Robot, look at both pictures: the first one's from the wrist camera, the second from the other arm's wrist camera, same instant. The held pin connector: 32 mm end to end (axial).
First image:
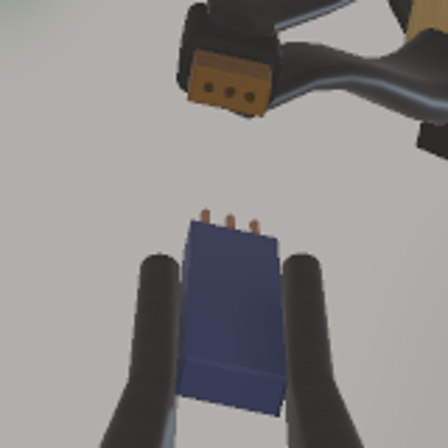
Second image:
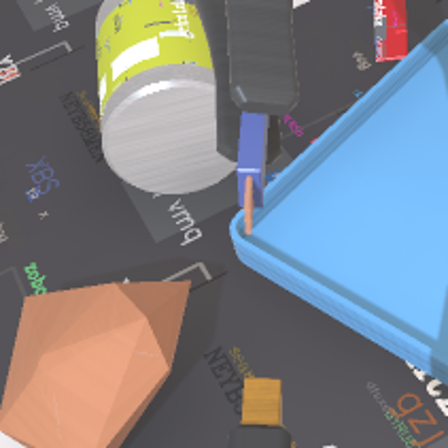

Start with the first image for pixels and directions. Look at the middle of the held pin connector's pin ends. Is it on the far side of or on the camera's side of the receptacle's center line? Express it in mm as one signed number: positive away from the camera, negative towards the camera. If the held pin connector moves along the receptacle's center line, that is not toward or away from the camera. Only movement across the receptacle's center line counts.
3.7
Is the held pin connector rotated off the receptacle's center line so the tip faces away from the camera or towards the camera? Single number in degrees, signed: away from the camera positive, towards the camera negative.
0
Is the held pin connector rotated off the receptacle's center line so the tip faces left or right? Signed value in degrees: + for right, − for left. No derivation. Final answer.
0
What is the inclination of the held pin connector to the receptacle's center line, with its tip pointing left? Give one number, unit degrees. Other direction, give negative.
0
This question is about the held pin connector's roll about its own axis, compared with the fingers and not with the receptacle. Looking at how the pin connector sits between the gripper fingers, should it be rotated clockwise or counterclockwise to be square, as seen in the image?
Counterclockwise
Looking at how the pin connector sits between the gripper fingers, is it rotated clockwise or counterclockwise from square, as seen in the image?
Clockwise
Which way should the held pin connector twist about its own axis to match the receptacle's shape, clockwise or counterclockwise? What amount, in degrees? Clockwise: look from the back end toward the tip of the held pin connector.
0°
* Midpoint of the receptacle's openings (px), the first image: (229,92)
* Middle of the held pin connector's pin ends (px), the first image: (230,219)
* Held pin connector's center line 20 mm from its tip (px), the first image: (230,315)
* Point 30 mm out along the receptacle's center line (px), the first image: (230,193)
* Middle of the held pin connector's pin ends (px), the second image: (247,221)
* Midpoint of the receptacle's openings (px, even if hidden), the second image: (264,396)
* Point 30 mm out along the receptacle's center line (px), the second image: (273,212)
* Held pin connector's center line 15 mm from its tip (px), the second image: (253,144)
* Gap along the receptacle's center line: 27.6 mm
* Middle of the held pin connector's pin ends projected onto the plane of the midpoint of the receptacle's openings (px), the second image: (235,392)
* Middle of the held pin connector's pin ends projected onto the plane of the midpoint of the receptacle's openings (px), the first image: (229,122)
